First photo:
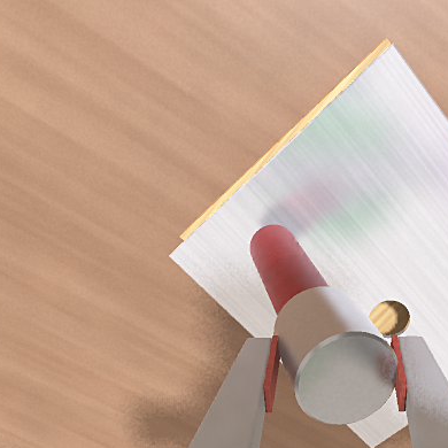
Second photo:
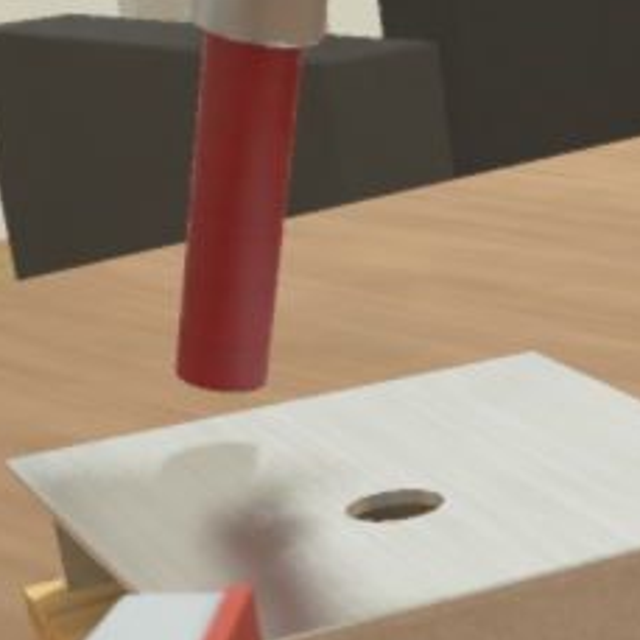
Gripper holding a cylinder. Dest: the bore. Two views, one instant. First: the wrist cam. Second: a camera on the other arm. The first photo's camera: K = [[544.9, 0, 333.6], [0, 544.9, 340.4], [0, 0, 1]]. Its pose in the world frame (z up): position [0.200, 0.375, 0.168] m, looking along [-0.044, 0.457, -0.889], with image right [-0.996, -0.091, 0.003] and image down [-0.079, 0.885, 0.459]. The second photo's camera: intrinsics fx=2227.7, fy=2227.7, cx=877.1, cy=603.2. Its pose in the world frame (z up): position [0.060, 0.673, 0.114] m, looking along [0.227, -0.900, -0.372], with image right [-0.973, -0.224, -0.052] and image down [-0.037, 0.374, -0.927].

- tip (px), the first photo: [273, 247]
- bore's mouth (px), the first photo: [389, 319]
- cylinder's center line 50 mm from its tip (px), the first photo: [324, 338]
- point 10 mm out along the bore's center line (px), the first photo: [392, 335]
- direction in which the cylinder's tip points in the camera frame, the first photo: [-0.27, -0.46, 0.85]
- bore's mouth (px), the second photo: [395, 505]
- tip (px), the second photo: [221, 375]
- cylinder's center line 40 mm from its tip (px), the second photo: [250, 76]
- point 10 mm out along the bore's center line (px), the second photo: [383, 426]
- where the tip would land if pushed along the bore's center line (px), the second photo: [232, 444]
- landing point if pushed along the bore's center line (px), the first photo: [276, 236]

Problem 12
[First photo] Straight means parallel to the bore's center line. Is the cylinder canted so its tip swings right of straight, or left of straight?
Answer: Left

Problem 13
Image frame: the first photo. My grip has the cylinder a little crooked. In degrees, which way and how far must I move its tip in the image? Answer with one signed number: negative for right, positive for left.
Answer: -16°

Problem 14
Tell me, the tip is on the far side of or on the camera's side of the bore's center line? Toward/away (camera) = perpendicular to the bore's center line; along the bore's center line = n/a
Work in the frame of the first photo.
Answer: camera's side

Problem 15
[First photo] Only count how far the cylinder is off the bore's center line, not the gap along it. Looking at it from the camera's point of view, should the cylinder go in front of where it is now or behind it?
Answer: behind

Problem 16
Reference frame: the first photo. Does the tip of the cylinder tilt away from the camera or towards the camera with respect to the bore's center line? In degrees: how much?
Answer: towards, 1 degree

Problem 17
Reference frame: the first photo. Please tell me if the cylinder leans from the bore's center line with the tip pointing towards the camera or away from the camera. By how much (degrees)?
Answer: towards, 1 degree
